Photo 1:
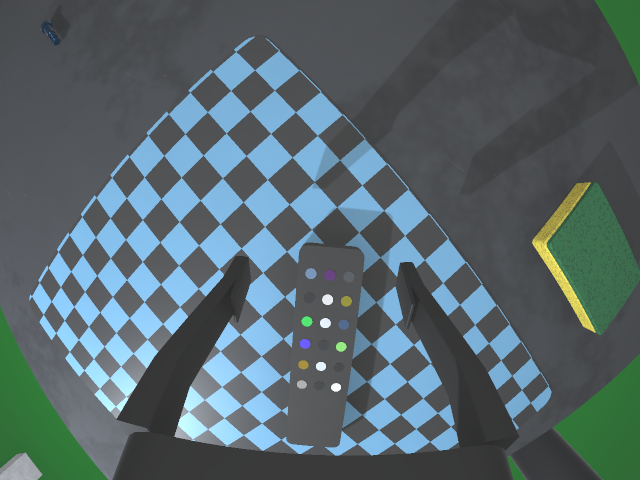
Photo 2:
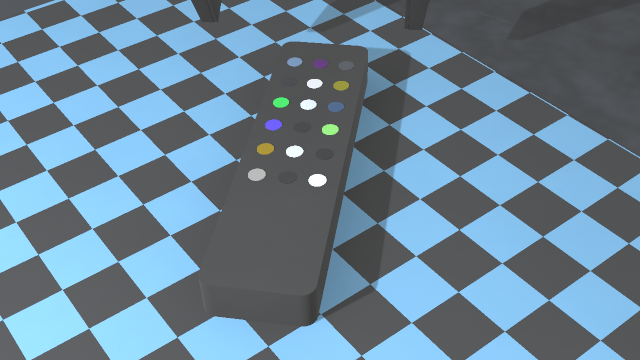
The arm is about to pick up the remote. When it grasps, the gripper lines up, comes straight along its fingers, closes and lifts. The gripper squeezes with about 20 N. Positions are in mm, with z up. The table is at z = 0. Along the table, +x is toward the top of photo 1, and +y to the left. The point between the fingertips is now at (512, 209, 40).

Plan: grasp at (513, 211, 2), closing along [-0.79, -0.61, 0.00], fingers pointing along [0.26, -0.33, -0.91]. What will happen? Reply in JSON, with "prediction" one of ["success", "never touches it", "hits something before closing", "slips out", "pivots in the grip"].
{"prediction": "hits something before closing"}
